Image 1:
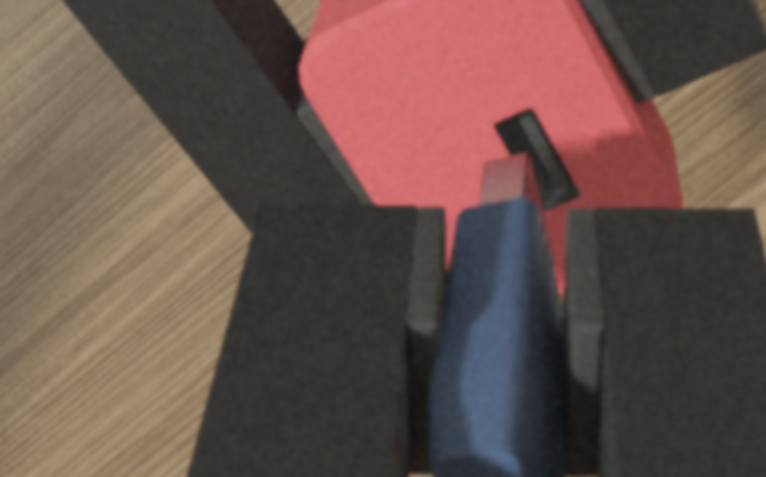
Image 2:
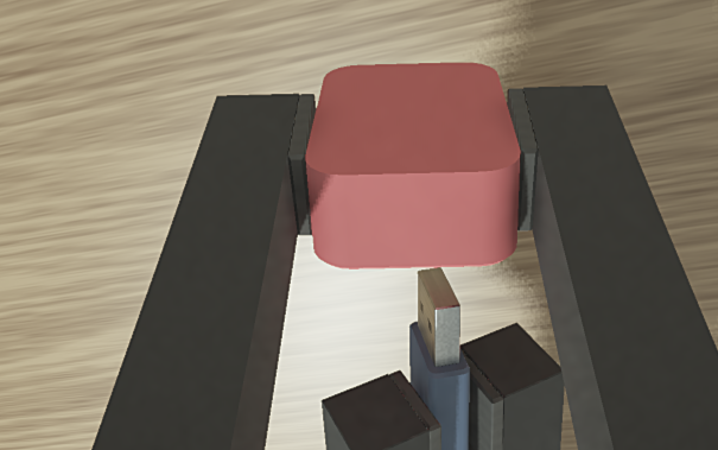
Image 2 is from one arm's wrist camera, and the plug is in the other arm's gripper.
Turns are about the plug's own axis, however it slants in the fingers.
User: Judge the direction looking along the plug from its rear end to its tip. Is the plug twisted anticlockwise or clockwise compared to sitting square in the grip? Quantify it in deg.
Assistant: Anticlockwise, 14 degrees
